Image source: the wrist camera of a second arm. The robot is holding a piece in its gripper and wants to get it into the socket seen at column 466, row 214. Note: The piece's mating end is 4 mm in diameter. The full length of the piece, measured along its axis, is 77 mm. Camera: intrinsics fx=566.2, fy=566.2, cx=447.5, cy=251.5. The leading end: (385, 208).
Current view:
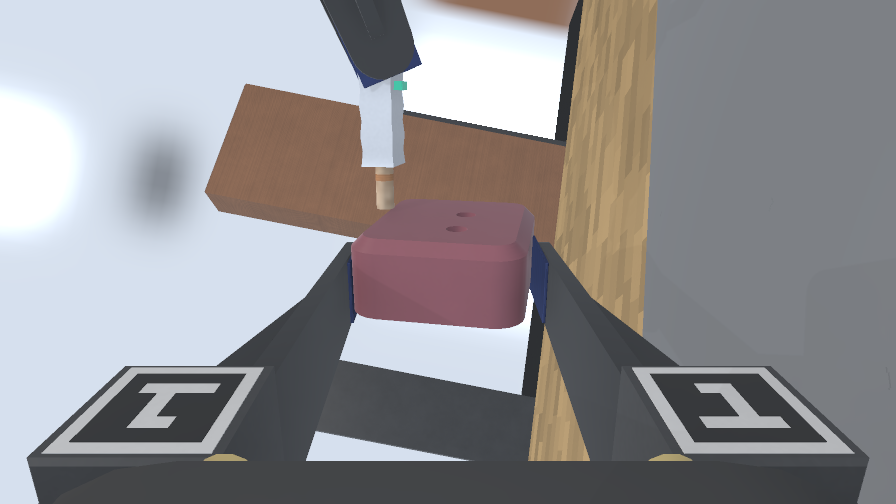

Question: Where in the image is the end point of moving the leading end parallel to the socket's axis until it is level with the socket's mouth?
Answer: (385, 211)
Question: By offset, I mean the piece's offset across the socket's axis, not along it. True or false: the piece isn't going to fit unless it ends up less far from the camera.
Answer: True
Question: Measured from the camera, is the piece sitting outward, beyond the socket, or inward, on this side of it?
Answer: Outward
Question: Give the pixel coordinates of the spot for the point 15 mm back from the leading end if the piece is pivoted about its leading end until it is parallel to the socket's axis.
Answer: (383, 142)
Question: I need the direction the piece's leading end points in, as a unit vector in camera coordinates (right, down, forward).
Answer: [0.01, 0.97, 0.26]
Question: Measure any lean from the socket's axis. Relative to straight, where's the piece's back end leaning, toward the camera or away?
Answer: It's leaning away from the camera.
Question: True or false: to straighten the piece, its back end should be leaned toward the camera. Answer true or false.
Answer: true
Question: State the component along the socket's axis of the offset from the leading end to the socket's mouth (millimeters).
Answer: 0.8 mm
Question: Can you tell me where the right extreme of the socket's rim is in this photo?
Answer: (475, 214)
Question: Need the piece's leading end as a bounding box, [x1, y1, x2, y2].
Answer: [376, 206, 394, 209]
